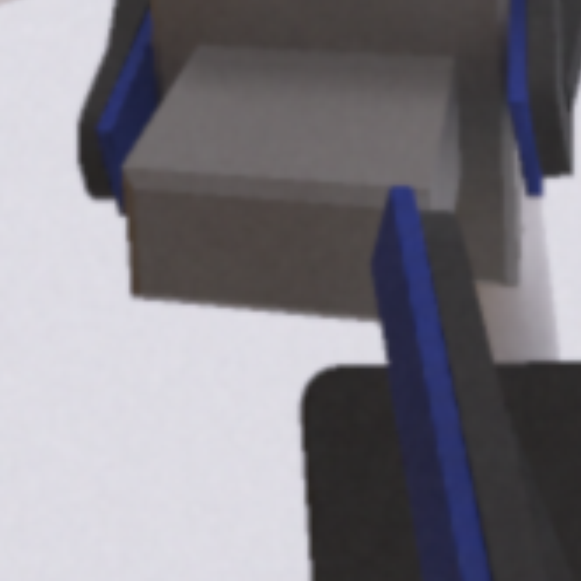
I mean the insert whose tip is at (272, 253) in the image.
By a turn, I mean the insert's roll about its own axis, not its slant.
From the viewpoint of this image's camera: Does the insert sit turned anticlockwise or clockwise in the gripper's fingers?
clockwise
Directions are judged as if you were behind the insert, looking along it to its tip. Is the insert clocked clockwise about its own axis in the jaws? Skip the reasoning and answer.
no
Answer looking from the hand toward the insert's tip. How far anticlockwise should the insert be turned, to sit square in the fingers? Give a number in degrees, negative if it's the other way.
-8
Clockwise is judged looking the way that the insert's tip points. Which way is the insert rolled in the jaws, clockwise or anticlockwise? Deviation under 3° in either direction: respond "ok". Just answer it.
anticlockwise
